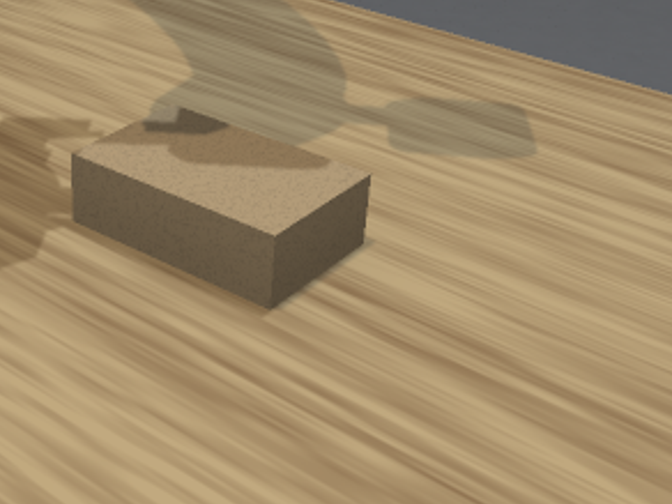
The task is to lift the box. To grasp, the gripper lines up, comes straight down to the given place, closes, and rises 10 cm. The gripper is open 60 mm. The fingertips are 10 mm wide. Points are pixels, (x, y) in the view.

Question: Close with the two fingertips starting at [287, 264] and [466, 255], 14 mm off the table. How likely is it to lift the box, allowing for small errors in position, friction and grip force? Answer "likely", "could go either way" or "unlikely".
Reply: unlikely
